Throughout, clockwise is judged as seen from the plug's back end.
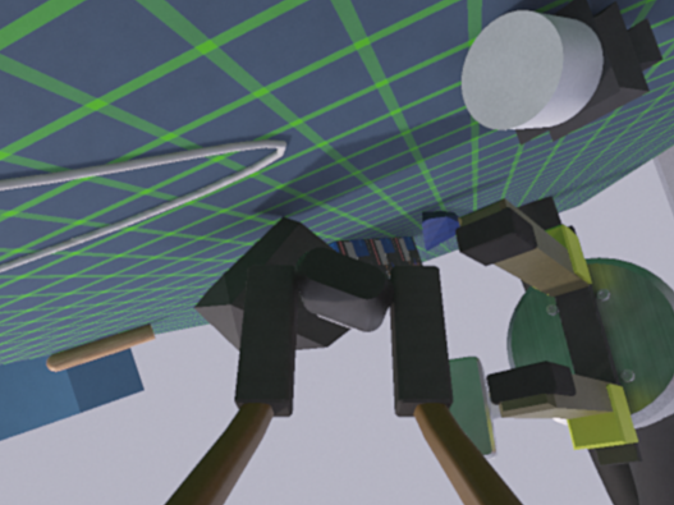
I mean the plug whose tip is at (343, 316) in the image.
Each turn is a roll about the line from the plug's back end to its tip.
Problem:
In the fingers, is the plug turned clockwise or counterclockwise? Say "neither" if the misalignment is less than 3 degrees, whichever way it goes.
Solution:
Clockwise

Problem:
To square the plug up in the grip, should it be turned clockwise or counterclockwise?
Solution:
Counterclockwise
